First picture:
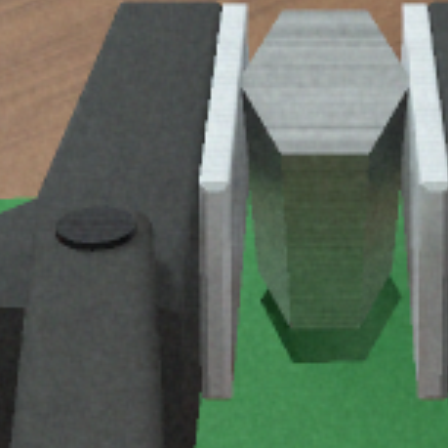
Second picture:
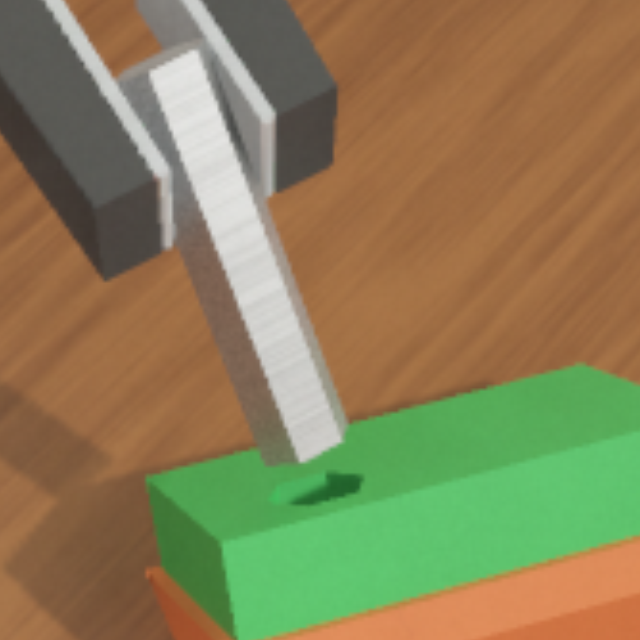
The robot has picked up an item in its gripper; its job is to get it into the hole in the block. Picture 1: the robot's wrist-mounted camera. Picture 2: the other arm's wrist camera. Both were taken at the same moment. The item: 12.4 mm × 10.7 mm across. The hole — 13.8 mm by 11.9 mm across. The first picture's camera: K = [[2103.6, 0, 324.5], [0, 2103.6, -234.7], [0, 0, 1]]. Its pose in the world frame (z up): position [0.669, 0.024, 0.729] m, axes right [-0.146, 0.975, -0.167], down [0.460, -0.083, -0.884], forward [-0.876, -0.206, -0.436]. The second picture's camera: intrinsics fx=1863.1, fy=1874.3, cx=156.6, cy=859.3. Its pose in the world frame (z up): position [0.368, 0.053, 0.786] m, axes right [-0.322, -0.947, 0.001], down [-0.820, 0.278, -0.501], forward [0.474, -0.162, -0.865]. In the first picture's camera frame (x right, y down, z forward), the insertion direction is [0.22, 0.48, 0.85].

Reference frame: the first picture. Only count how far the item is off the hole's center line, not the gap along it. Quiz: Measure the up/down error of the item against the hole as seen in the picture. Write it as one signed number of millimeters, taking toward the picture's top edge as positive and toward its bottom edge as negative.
+1 mm
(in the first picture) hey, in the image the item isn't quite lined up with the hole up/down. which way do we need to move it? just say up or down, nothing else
down
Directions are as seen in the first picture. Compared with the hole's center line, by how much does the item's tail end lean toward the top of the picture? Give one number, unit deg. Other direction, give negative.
-1
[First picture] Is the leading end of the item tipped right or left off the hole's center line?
left
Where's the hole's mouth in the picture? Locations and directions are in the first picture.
(330, 298)
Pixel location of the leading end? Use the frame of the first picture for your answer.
(325, 270)
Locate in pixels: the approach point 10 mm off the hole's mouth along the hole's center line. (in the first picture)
(306, 269)
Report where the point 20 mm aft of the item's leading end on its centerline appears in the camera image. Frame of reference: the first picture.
(325, 205)
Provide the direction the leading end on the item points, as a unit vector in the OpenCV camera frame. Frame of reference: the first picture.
[0.00, 0.48, 0.88]
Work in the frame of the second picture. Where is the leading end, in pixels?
(306, 444)
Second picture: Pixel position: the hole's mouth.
(316, 488)
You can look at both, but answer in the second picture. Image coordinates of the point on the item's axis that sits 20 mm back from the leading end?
(250, 300)
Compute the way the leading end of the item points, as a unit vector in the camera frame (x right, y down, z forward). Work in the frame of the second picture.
[0.38, 0.79, 0.48]
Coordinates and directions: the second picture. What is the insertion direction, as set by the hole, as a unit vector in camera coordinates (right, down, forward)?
[0.18, 0.87, 0.46]
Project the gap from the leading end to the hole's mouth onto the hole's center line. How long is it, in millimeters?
6 mm
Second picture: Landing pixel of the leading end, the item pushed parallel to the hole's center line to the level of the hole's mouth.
(313, 491)
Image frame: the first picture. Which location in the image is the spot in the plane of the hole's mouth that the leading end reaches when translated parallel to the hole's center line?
(339, 288)
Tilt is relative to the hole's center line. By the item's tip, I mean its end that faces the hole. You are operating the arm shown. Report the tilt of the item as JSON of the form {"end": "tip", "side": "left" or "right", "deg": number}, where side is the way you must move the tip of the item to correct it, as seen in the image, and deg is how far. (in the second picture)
{"end": "tip", "side": "left", "deg": 12}
